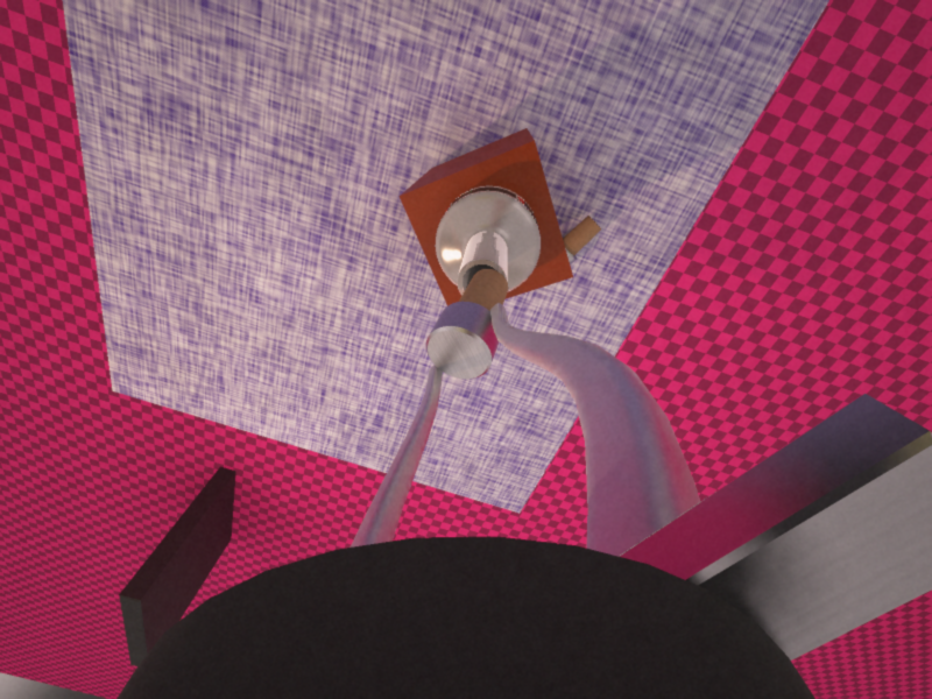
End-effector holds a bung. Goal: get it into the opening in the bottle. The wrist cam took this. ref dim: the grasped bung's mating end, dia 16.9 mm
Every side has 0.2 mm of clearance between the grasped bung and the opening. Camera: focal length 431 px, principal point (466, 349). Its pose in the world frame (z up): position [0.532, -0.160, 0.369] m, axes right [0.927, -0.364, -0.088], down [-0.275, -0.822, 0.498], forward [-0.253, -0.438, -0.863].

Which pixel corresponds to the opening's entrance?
(481, 283)
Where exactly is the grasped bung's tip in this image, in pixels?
(489, 285)
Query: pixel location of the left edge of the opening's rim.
(462, 280)
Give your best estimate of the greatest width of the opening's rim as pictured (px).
39 px
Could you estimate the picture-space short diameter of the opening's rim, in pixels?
37 px
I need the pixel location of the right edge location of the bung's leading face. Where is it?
(508, 289)
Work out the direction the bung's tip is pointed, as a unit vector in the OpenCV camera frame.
[0.28, -0.64, 0.72]
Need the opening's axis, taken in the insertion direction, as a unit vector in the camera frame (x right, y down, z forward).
[0.09, -0.50, 0.86]
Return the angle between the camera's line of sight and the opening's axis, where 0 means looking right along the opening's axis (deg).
21°
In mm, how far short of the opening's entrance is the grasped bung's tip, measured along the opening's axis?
8.7 mm
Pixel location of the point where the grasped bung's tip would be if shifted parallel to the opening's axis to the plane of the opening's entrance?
(490, 278)
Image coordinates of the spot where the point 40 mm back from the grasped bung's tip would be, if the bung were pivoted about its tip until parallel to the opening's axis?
(485, 329)
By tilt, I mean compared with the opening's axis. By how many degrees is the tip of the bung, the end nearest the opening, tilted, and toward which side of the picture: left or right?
10° to the right
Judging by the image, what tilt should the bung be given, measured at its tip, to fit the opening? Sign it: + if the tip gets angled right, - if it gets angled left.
-10°
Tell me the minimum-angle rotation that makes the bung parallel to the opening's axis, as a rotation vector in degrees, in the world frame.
[-6, 15, 0]
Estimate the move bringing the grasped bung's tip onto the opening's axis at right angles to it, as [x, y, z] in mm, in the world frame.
[-4.4, -1.0, 0.0]
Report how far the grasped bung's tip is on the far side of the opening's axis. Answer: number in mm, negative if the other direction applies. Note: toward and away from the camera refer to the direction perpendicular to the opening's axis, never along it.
-2.9
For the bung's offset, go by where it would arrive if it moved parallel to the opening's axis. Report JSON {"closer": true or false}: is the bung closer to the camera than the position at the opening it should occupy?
{"closer": true}
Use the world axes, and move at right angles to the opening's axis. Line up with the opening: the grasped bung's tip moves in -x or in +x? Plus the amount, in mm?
-x, 4.4 mm
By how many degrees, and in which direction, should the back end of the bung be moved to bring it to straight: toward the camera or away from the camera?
12°, toward the camera
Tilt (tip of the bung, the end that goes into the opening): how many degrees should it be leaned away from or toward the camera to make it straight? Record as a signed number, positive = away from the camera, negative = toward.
12°
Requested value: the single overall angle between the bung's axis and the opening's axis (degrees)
16°
